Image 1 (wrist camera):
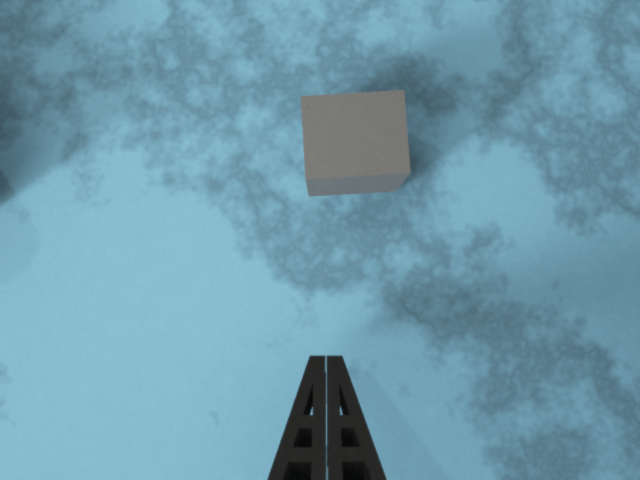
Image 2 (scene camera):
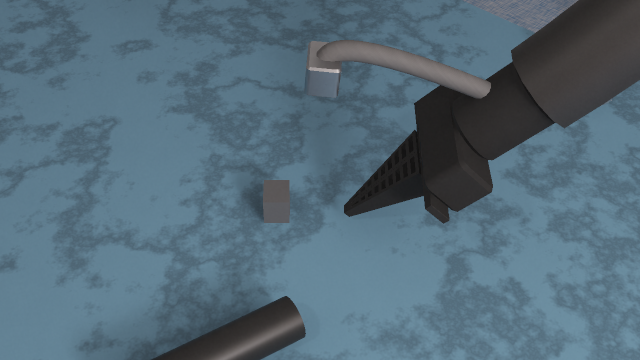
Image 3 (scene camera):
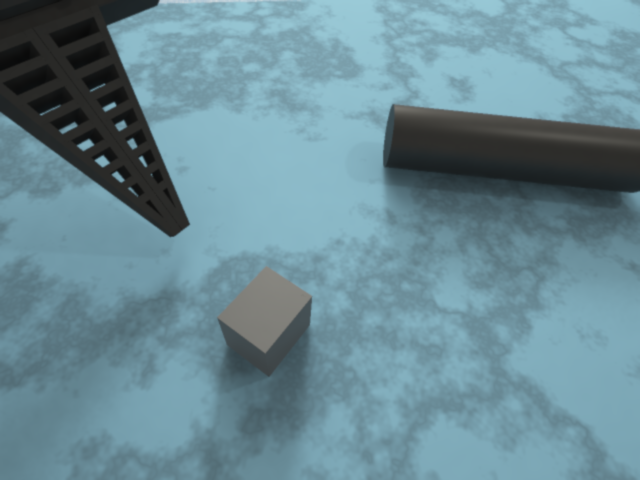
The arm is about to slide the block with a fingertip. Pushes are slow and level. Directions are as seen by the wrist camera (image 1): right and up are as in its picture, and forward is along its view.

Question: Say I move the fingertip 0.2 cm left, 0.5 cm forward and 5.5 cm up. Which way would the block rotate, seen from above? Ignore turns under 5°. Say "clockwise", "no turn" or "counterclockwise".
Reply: clockwise

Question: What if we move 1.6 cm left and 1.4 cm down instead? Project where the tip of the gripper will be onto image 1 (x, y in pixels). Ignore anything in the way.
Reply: (266, 416)

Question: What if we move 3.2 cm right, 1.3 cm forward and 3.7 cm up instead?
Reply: (434, 225)
